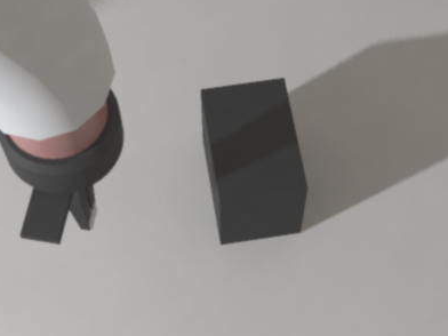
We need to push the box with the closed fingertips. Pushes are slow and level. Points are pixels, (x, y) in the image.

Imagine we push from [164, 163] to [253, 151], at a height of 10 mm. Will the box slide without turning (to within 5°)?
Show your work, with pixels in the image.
In the image, it goes mostly right.
The center of mass is at [251, 163]. Projected to the push's height, it's at [250, 181].
The push's line passes above the center of mass.
Pushing right, above the center of mass, turns it clockwise.
Answer: No.
